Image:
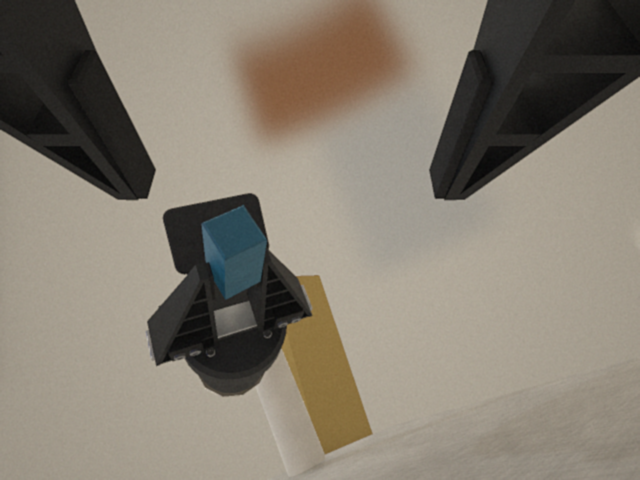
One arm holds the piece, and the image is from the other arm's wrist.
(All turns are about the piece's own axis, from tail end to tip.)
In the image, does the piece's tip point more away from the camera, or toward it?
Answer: Toward
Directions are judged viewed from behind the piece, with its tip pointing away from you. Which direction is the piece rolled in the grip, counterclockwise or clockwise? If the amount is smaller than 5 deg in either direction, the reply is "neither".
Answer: Clockwise
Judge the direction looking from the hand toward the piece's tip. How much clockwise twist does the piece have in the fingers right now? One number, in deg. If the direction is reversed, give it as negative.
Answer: 13.1
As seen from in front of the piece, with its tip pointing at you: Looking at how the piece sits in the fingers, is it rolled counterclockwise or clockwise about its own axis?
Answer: Counterclockwise
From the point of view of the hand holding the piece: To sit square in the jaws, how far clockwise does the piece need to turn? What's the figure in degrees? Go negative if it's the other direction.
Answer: -13.1
